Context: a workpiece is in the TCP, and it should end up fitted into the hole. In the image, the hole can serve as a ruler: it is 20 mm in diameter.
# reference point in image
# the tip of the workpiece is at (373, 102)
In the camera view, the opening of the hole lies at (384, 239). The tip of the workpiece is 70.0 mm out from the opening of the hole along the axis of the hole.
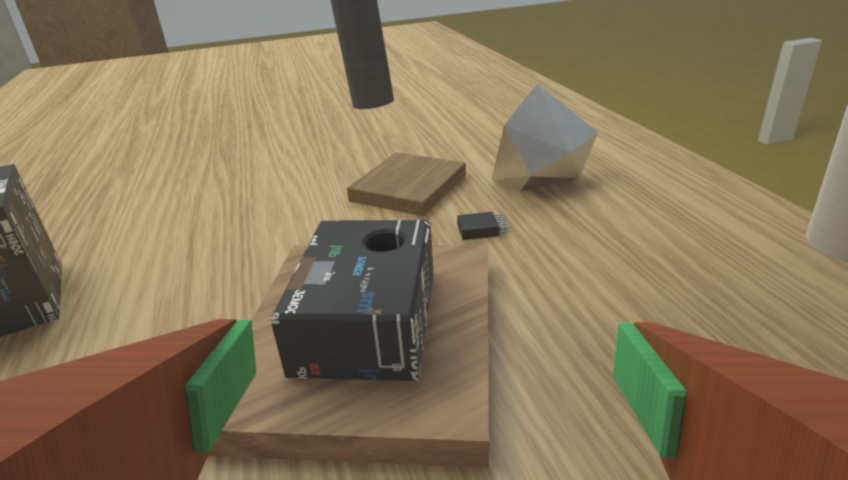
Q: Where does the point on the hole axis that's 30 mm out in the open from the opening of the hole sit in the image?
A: (378, 186)

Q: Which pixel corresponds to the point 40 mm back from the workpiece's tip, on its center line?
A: (355, 8)

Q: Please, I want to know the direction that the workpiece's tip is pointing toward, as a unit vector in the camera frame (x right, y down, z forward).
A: [0.15, 0.87, 0.48]

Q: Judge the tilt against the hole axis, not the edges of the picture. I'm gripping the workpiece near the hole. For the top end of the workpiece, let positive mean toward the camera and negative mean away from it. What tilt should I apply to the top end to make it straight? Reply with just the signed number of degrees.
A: 3

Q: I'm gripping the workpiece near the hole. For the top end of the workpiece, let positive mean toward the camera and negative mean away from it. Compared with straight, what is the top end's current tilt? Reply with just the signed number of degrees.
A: -3

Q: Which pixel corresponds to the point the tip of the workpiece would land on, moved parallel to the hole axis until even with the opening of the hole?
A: (387, 235)

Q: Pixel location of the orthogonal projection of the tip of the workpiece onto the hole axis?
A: (369, 105)

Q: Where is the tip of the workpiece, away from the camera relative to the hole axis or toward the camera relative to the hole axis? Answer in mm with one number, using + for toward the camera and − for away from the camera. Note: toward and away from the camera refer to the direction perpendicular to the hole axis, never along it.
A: -3.7

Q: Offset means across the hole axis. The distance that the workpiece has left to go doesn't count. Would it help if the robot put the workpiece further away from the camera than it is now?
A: No
